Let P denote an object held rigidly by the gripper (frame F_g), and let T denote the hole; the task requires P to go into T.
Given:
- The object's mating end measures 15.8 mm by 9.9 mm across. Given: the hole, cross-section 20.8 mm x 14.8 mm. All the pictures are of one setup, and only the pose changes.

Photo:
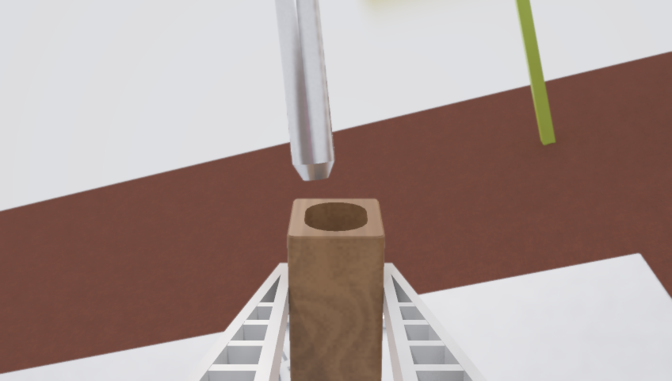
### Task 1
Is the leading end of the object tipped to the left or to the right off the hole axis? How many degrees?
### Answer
Right, 6°
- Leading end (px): (315, 177)
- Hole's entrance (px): (336, 215)
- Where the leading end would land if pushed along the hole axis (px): (316, 213)

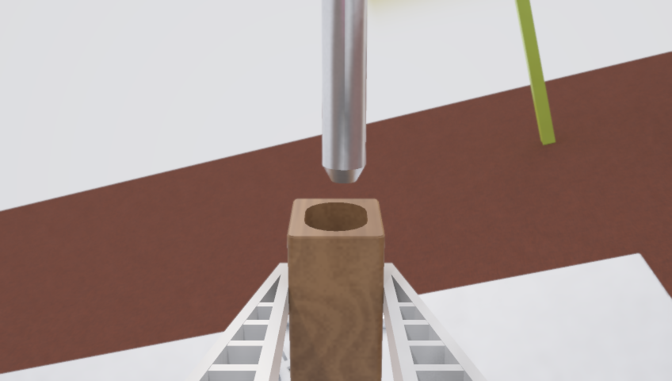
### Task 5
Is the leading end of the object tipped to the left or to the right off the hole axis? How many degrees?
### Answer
0°
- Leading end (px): (343, 177)
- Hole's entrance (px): (336, 215)
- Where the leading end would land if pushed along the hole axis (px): (343, 215)

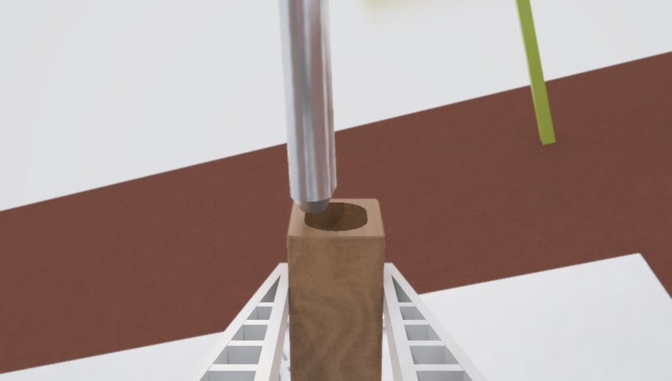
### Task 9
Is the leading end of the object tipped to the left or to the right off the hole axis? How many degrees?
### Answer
Right, 2°
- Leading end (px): (314, 206)
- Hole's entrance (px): (336, 215)
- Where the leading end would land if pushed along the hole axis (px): (314, 213)

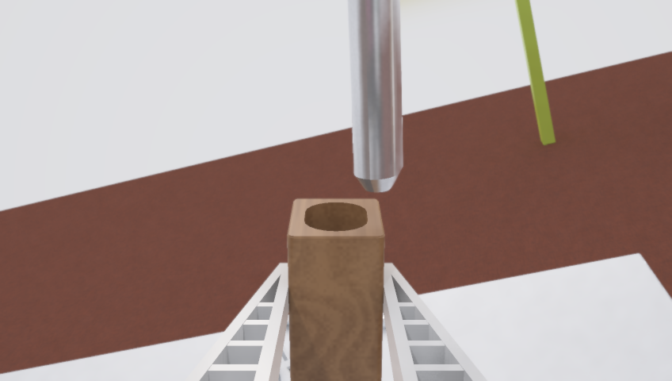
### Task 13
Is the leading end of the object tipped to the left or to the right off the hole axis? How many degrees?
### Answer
Right, 3°
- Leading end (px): (379, 185)
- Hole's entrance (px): (336, 215)
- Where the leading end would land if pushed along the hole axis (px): (378, 216)
